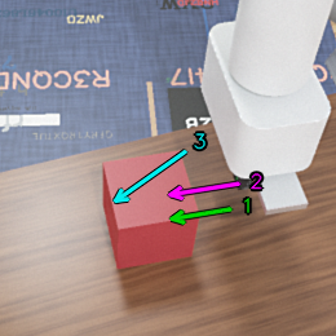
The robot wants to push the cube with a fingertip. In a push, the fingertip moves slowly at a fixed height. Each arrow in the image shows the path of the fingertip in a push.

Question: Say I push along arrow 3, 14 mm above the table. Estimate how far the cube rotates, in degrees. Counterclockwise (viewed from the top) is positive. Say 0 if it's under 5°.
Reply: 41
